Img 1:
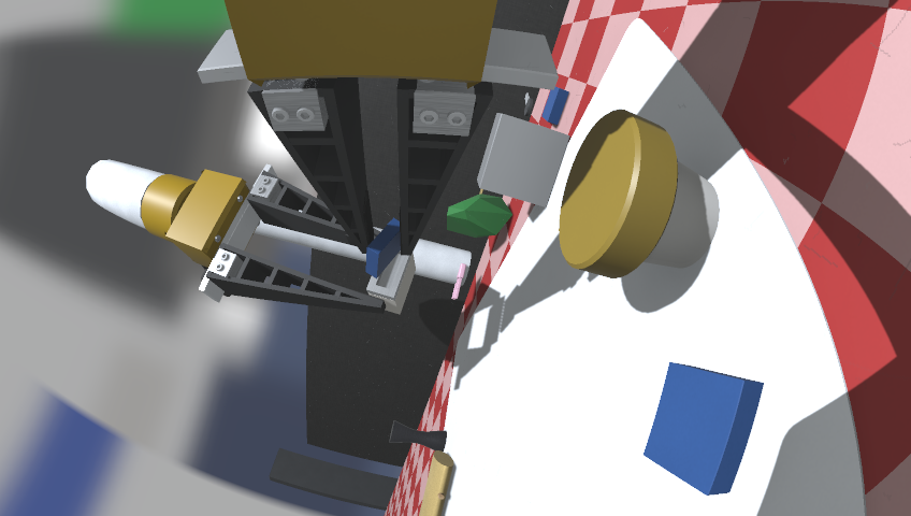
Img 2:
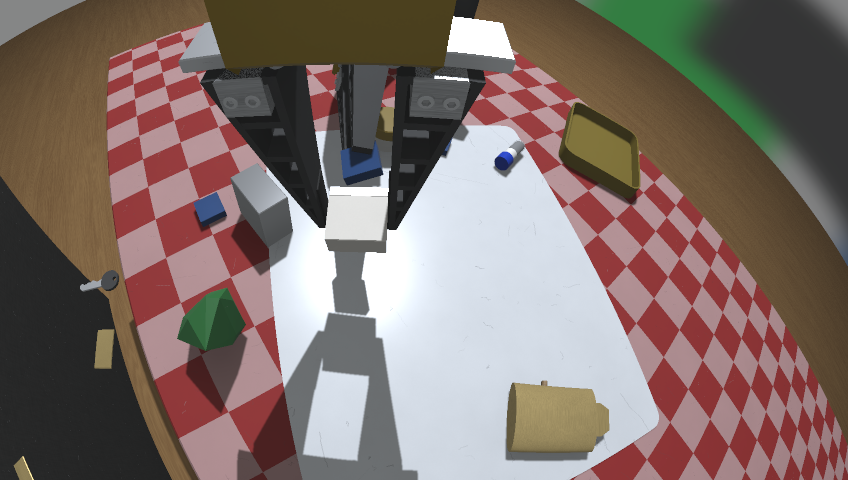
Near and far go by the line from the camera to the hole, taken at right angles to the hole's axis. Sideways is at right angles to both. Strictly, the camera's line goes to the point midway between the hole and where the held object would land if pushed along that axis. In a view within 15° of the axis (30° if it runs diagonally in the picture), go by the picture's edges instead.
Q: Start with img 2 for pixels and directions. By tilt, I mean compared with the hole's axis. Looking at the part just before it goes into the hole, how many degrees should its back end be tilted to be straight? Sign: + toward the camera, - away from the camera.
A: +10°
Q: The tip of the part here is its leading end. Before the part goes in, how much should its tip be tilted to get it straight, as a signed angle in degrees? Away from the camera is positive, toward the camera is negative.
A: +10°
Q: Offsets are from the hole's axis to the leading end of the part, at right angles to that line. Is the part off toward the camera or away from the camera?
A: toward the camera
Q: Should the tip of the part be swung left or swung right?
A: It should be swung left.
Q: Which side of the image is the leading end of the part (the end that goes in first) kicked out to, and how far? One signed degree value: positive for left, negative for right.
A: -10°
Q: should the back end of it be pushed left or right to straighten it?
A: right
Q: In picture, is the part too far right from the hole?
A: Yes
